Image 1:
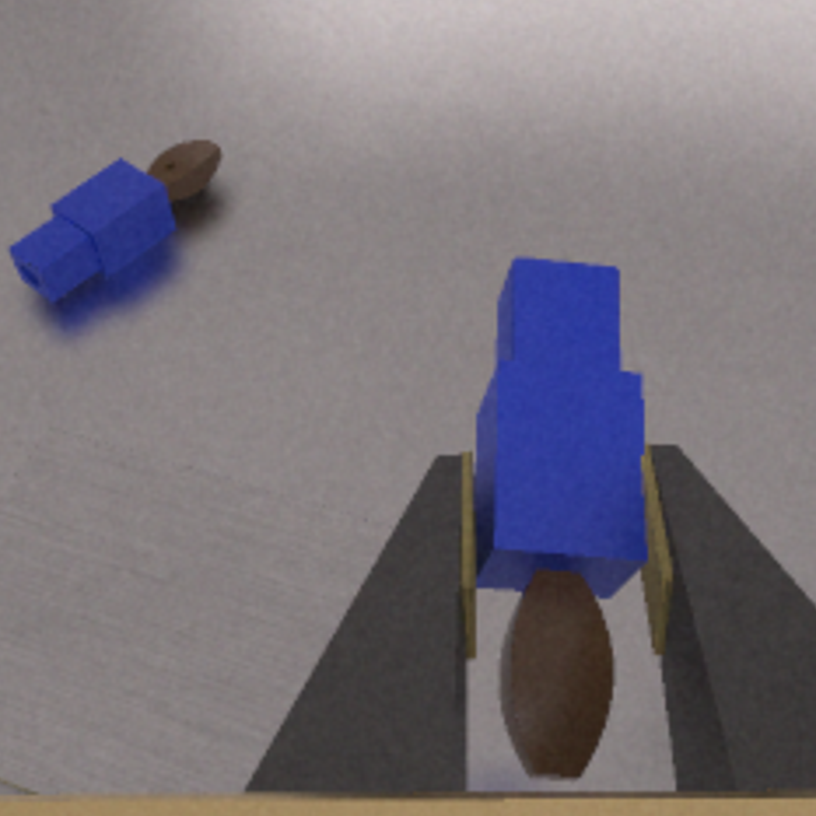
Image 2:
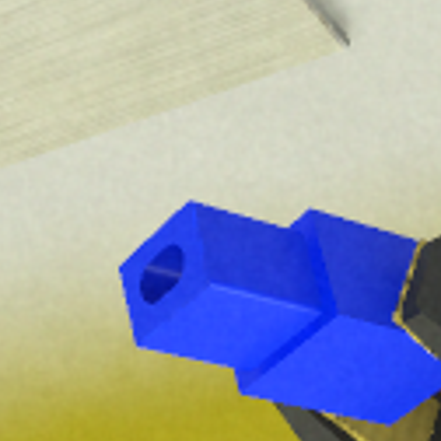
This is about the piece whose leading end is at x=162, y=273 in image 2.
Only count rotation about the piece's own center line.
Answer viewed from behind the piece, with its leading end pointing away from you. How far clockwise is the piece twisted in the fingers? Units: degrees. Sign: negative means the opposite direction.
+13

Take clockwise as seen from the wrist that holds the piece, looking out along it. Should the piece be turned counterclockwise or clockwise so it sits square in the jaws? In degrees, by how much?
13 deg counterclockwise

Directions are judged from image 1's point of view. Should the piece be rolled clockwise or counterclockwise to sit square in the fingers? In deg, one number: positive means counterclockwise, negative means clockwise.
+13
